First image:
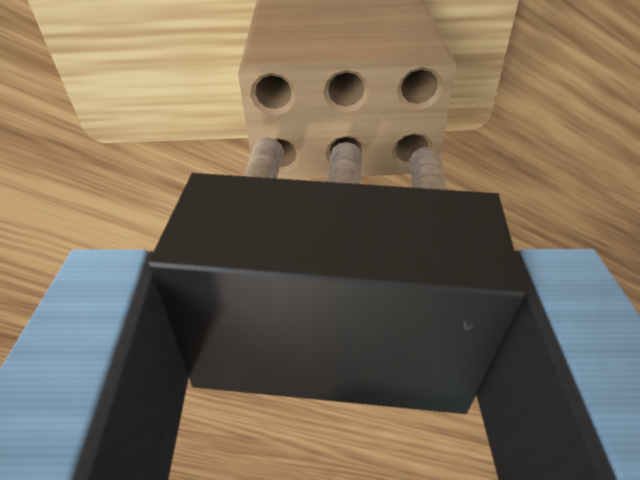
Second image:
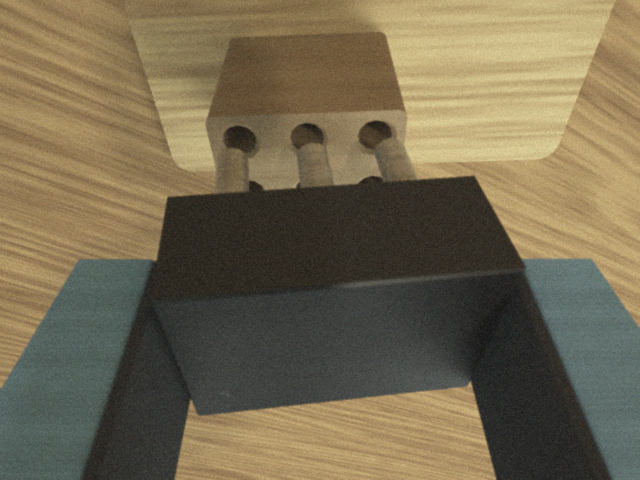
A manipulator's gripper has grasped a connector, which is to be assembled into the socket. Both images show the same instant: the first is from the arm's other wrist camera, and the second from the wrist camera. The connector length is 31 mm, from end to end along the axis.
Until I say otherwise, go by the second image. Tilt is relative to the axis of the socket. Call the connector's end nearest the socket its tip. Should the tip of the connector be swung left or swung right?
It should be swung right.

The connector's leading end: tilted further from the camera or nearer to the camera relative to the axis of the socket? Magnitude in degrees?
further, 0.2 degrees

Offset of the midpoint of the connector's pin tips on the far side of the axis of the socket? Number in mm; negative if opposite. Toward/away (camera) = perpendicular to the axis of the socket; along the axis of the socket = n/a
-4.7

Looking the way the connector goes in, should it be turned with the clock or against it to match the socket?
Against it

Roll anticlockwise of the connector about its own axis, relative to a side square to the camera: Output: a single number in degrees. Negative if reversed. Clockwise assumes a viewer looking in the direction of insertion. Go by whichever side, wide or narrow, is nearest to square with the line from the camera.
-7.2
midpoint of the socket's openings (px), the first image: [346, 124]
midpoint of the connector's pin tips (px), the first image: [344, 186]
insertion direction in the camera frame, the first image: [-0.01, -0.69, 0.73]
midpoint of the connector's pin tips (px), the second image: [312, 186]
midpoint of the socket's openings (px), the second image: [308, 167]
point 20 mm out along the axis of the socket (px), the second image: [308, 245]
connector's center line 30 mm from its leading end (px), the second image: [339, 349]
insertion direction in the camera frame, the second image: [-0.01, -0.72, 0.70]
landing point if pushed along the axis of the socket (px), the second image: [312, 146]
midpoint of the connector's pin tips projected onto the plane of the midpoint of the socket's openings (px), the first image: [341, 147]

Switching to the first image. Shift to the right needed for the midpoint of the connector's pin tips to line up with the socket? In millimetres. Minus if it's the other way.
1.2
